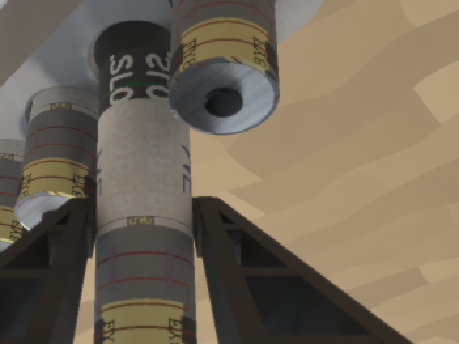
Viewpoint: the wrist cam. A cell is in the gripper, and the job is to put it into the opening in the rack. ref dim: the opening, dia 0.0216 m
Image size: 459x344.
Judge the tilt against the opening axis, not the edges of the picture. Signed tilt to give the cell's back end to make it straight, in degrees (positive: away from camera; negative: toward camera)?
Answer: -7.1°
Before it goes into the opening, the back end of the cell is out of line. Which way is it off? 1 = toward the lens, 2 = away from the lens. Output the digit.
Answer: 2
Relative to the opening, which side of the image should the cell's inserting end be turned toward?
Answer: Right
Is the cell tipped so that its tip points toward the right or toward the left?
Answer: Its tip points toward the left.
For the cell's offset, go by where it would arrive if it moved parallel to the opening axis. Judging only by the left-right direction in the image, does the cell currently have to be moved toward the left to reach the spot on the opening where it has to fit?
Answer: Yes
